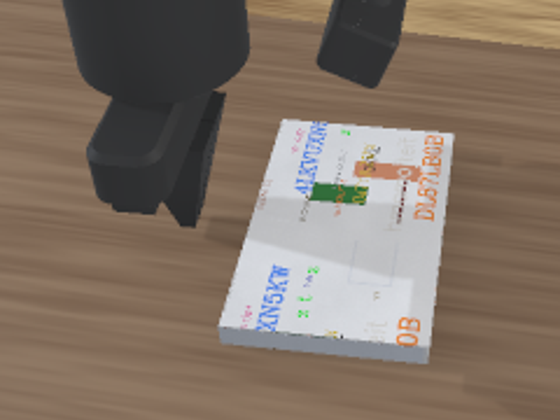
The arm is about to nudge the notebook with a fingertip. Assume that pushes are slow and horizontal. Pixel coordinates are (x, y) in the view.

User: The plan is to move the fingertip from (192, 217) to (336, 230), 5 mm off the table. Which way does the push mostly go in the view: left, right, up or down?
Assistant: right

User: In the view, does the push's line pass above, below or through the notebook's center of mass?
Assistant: Through it

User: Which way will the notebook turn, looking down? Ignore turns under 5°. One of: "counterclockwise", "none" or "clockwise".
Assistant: none
